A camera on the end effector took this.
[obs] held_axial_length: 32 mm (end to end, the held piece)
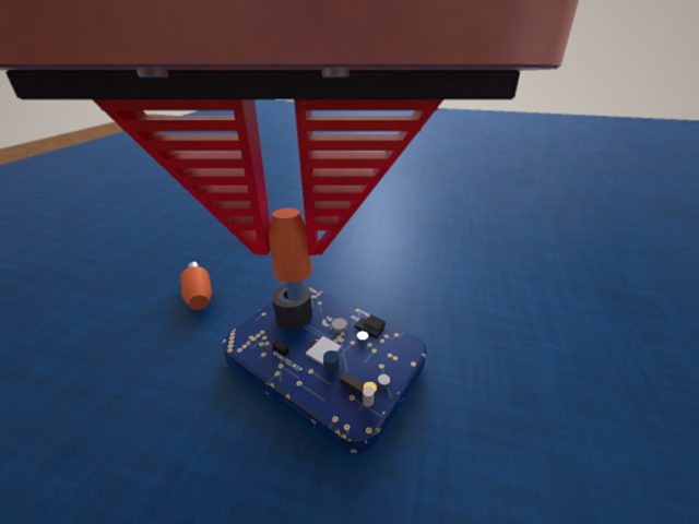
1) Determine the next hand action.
Tilt the held piece's tail end 3.8° towards the camera, pivoting on its tip. Move the held piece 1.7 mm left and 12.0 mm away from the camera. Then guide it straight in.
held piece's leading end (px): [296, 298]
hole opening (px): [291, 294]
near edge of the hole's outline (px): [291, 299]
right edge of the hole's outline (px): [299, 293]
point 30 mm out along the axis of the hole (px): [281, 226]
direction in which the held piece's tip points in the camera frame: [0.00, 0.86, 0.51]
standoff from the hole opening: 7.5 mm
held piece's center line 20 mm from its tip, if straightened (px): [290, 250]
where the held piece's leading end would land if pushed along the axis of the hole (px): [298, 314]
